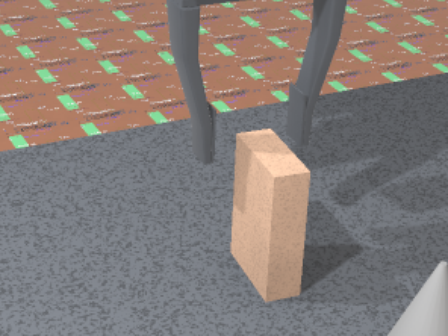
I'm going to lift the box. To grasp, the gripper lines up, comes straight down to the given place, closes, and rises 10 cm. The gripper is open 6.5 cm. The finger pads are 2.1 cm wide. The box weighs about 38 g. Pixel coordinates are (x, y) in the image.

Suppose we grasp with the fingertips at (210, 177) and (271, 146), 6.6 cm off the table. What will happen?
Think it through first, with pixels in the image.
Way in: clear.
The fingers overlap it by 2.9 cm from their tips.
They only catch its edge, so the first finger pushes it aside.
Answer: A finger catches its edge, and pushes it aside.
